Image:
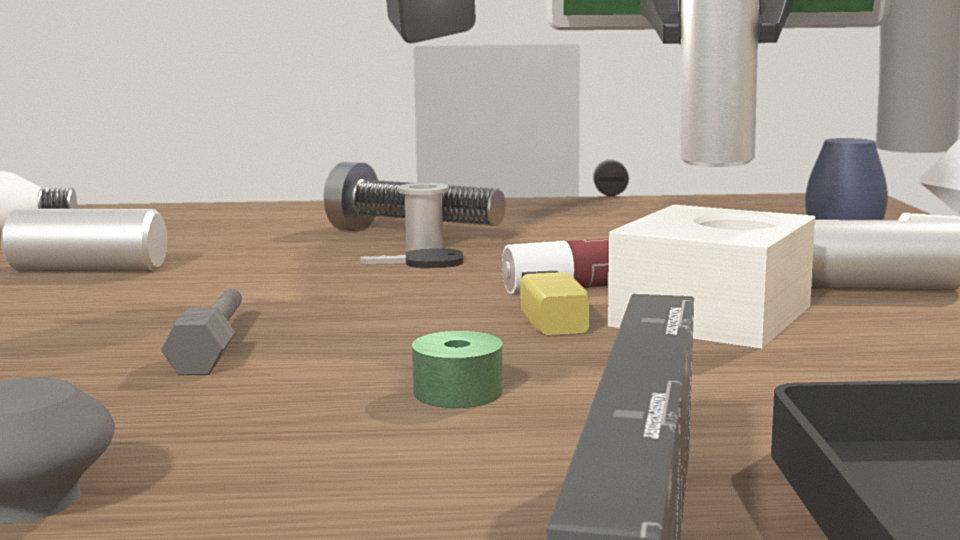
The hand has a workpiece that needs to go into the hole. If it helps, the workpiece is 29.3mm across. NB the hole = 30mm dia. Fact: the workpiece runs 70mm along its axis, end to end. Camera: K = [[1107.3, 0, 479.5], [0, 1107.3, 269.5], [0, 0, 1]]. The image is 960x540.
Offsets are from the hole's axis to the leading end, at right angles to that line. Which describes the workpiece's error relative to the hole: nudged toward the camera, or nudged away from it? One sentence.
It's nudged away from the camera.
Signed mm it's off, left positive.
8.7 mm
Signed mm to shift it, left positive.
-8.7 mm
